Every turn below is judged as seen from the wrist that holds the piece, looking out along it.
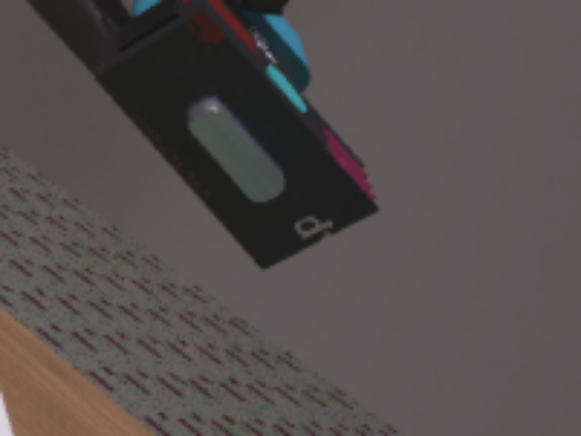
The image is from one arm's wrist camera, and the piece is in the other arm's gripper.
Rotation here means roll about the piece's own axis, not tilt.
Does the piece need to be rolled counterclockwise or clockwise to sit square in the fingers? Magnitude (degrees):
Clockwise, 23 degrees
